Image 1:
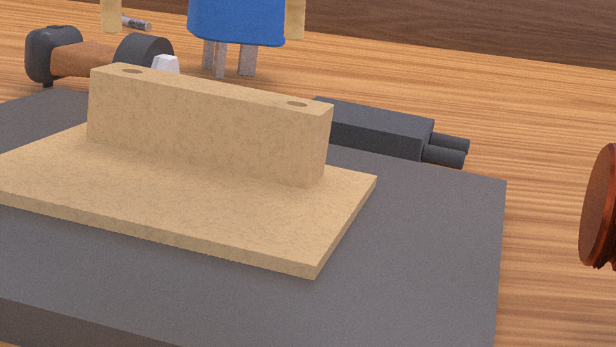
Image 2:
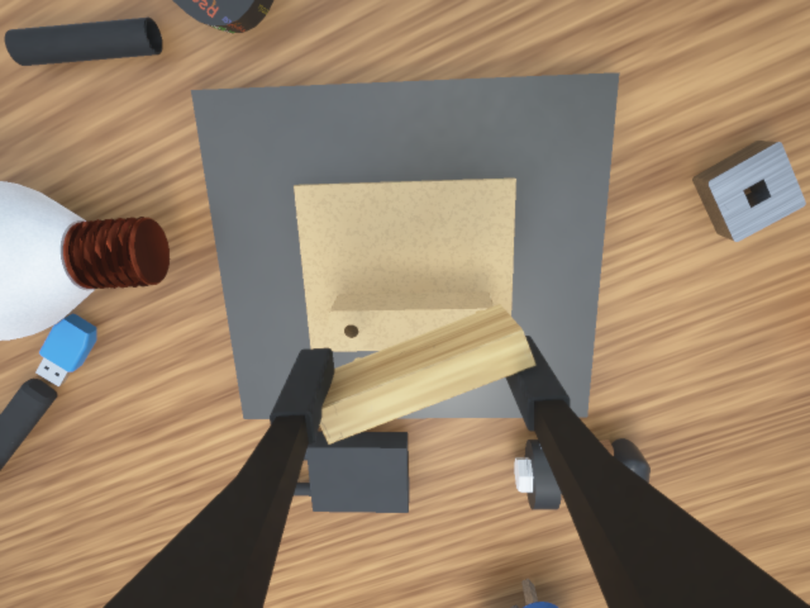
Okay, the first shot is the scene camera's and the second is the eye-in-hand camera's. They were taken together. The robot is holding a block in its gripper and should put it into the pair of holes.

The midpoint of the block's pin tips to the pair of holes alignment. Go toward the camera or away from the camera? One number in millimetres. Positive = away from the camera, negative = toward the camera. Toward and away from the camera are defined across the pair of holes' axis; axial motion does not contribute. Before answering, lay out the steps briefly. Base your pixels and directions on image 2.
Image 2: leading end at (419, 340), pair of holes at (411, 330)
Image 1: leading end at (203, 35), pair of holes at (212, 87)
Let g be the gap along the axis, d the offset away from image 2's camera, and s the offset to the right in image 2
s ≈ 3.2 mm
In image 2 it looks 3.3 mm out along the axis: 0.39 g + 0.92 d - 0.02 s = 3.3
In image 1 it looks 12.8 mm out along the axis: 0.98 g + 0.19 d + 0.09 s = 12.8
Solving: g = 13.1 mm, d = -1.9 mm
Final answer: 1.9

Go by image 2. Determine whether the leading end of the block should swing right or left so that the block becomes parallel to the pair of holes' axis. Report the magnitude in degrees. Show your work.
Leading end at (419, 340)
30 mm back along its center line: (421, 367)
If it were straight, that would be at (418, 381)
The difference has a component of 2.8 px right
At about 3.37 px/mm, that's 2.8 / 3.37 = 0.8 mm
Its tail end leans asin(0.8 / 30) = 2° that way, so its leading end points left
Final answer: 2° right

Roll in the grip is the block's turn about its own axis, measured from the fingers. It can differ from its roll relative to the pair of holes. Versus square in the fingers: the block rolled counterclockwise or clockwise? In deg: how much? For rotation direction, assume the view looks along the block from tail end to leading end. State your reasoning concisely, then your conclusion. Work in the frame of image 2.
Across its leading end, its midline runs from (353, 366) to (487, 313)
Square in the fingers, that would run from (347, 344) to (492, 336)
So it's rolled about 18° counterclockwise
Final answer: 18° counterclockwise

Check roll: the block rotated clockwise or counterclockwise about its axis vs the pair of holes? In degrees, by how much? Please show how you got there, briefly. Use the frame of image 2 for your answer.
Across its leading end, its midline runs from (353, 366) to (487, 313)
Matched to the pair of holes, that would run from (347, 342) to (492, 338)
So it's rolled about 20° counterclockwise
Final answer: 20° counterclockwise

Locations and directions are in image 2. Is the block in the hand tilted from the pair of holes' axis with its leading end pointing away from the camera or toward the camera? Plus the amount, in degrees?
9° away

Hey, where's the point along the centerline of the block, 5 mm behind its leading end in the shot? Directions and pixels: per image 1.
(203, 15)

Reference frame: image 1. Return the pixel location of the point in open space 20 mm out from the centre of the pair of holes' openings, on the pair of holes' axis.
(221, 10)

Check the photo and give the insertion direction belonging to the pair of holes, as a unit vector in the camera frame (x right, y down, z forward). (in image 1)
[-0.14, 0.95, 0.29]

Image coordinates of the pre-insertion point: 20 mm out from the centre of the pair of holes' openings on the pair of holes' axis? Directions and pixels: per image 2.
(409, 353)

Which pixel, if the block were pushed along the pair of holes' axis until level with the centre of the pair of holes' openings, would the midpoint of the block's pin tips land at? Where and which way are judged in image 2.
(420, 326)

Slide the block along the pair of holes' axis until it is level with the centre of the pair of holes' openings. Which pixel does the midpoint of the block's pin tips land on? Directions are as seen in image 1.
(198, 85)

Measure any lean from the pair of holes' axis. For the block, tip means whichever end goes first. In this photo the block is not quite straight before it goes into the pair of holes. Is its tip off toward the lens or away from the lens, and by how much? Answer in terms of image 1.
Away from the lens, 8°

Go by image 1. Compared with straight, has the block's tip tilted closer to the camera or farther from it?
Farther from the camera.
